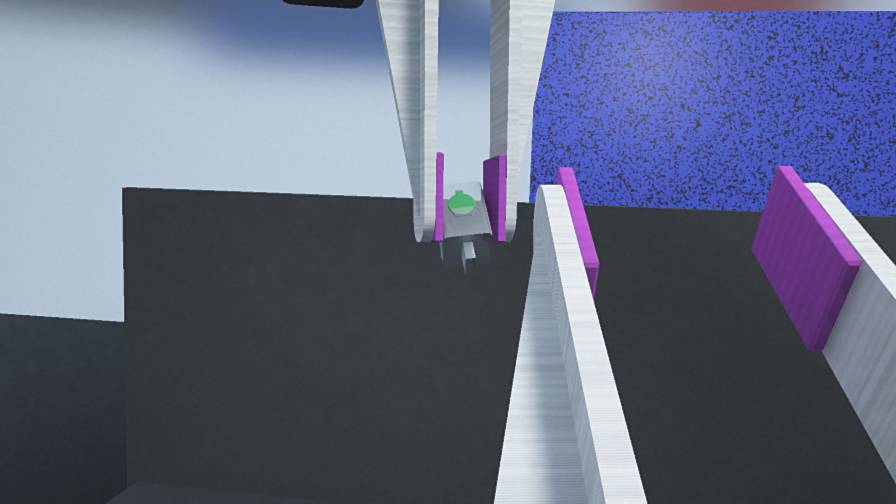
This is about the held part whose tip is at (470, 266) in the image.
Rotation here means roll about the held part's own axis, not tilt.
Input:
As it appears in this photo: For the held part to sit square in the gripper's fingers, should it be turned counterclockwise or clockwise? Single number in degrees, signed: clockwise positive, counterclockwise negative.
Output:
+11
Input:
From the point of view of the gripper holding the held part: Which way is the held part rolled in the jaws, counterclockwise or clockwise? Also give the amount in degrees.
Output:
Clockwise, 11°
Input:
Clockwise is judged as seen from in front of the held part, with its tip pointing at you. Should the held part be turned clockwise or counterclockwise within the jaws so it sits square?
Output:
Clockwise
